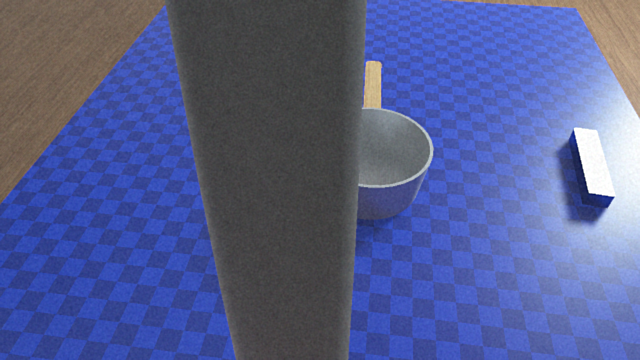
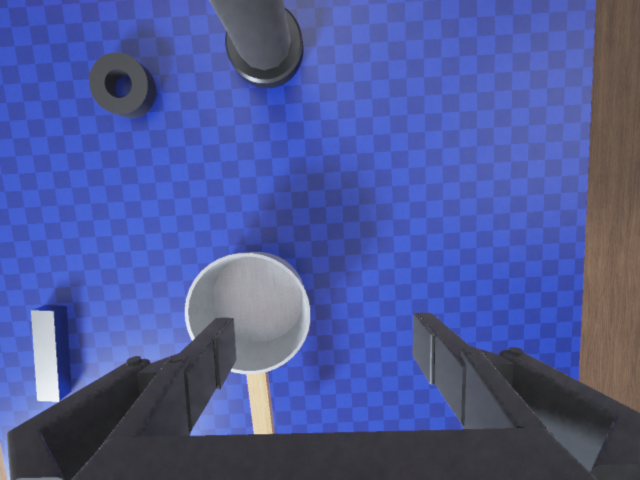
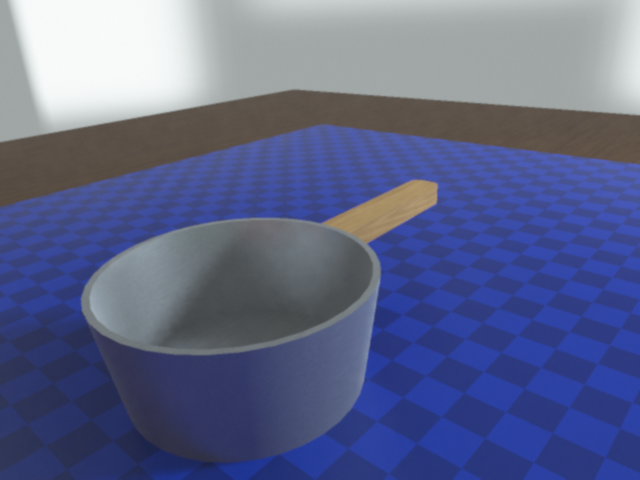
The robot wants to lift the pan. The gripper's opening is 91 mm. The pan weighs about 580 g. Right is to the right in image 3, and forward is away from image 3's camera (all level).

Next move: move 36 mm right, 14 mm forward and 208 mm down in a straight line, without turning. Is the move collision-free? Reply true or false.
true
